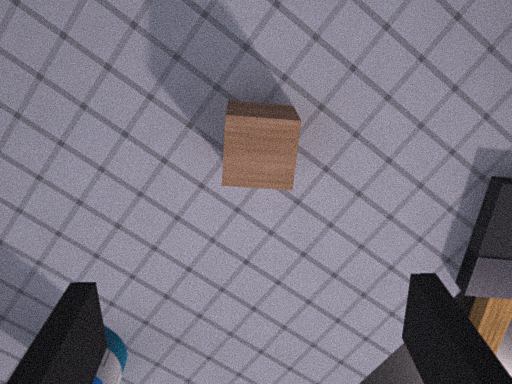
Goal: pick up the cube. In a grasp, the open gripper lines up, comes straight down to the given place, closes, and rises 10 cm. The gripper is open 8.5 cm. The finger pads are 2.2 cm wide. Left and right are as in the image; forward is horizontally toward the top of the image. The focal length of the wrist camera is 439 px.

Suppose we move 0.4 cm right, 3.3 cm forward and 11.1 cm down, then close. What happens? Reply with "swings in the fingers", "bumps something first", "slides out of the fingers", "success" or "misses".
success
